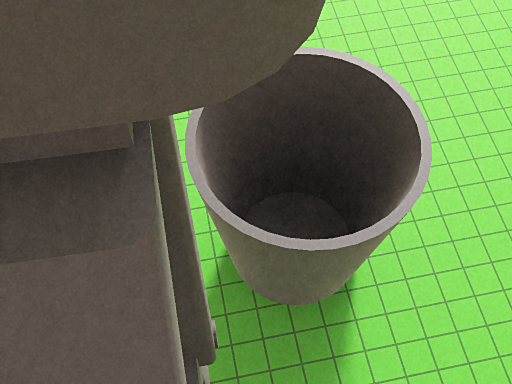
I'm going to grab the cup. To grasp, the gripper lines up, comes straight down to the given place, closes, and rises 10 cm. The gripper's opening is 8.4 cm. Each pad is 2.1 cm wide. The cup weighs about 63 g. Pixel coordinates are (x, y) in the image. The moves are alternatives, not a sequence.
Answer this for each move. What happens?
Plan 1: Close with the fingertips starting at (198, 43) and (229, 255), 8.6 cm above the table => The fingers miss it, and close on air.
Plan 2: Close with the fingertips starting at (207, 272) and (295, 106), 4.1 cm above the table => It's held firmly, and lifts cleanly.
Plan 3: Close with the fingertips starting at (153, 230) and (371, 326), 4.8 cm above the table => It slips out as the fingers close.
